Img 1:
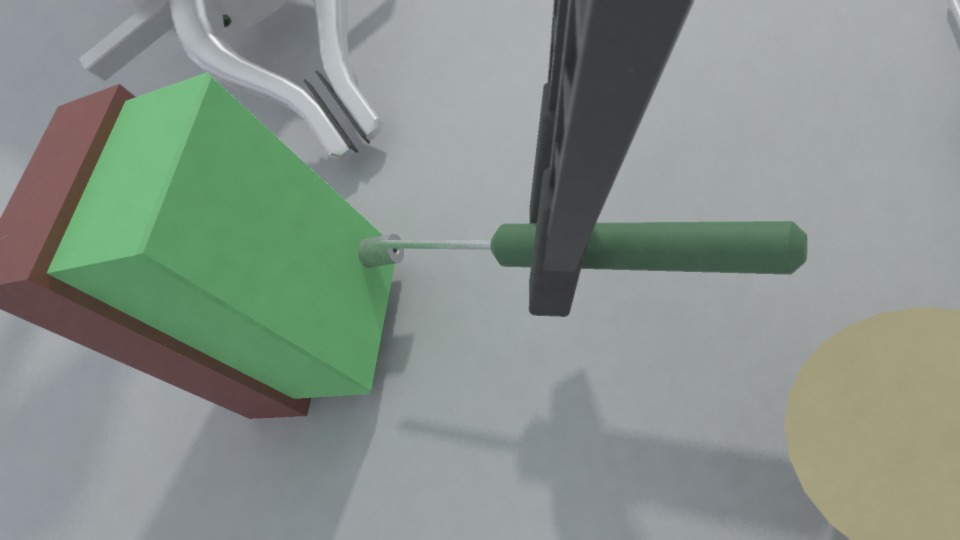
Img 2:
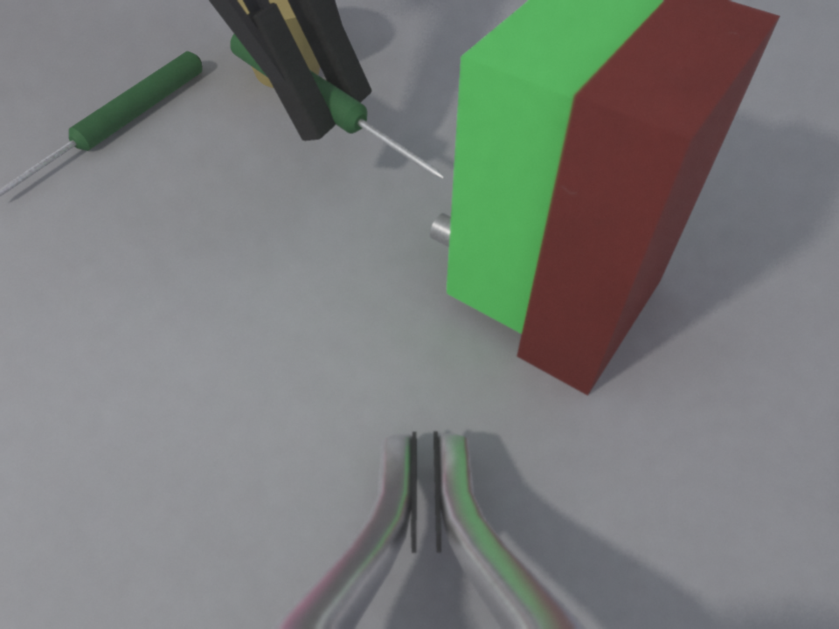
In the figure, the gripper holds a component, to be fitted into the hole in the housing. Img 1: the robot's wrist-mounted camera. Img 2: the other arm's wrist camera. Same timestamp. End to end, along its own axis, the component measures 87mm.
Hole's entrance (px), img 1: (395, 248)
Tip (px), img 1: (374, 243)
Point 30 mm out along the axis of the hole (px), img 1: (510, 229)
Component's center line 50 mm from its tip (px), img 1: (585, 245)
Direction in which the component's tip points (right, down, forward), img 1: [-0.85, -0.03, 0.52]
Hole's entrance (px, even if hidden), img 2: (437, 225)
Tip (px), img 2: (443, 177)
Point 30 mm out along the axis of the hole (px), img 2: (346, 180)
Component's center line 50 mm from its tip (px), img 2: (315, 92)
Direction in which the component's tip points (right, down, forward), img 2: [0.70, 0.57, -0.42]
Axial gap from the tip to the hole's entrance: 2.4 mm
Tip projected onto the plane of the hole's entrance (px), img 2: (451, 181)
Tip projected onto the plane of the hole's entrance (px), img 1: (365, 245)
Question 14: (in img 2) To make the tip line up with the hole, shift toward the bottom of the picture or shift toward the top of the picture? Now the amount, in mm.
Down, 11.4 mm
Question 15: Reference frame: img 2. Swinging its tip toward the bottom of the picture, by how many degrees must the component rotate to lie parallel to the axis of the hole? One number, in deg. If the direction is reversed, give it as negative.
-8
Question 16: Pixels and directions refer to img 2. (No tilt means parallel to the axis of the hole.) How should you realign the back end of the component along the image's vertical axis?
Tilt it down
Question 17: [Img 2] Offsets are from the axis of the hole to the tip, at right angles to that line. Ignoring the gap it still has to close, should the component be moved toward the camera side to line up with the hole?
No
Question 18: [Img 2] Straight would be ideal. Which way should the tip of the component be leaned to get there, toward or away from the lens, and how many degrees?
Away from the lens, 7°
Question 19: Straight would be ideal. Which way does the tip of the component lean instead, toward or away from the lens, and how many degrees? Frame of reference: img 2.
Toward the lens, 7°
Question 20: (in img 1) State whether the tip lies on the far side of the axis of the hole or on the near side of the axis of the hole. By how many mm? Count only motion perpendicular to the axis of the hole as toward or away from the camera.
Near side, 12.1 mm
